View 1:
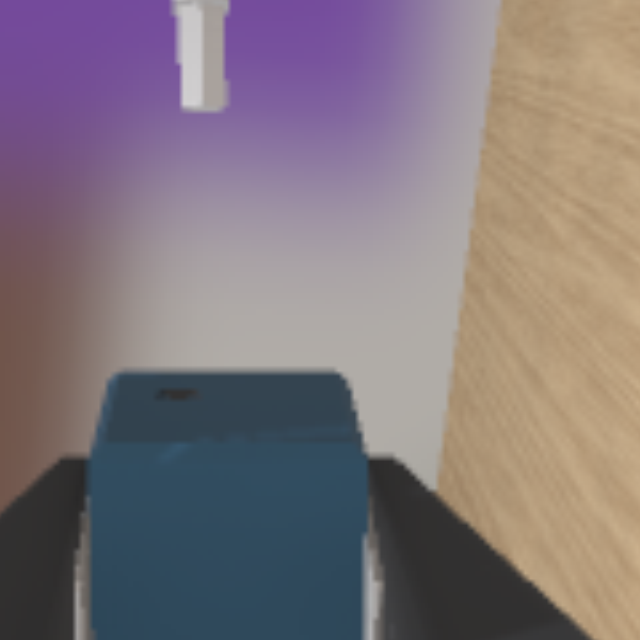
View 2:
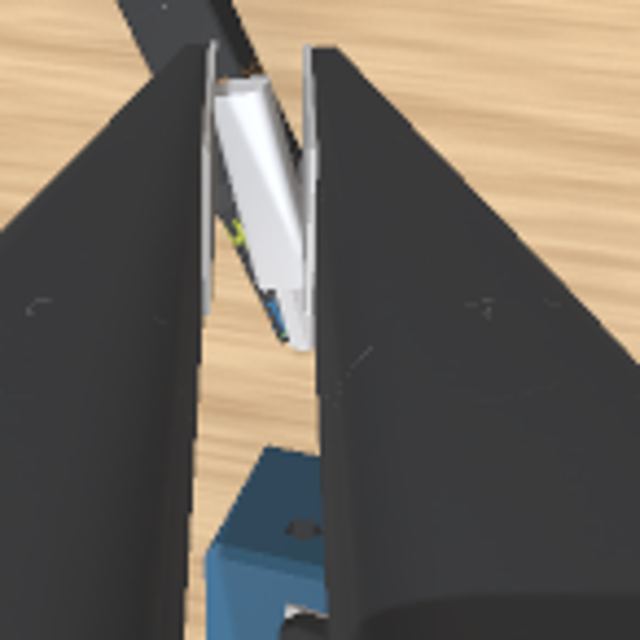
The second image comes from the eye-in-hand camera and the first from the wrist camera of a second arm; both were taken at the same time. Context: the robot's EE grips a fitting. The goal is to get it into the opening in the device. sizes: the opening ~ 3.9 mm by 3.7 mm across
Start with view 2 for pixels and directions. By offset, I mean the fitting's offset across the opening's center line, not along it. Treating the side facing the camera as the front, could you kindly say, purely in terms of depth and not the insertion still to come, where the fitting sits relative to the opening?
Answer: Behind it
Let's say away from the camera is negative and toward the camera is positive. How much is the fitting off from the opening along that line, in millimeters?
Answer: -2.1 mm
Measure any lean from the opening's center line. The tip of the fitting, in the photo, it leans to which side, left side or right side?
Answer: right
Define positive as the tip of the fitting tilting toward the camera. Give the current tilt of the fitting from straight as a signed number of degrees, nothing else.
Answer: 3
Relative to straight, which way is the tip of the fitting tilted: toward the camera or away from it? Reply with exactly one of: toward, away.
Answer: toward
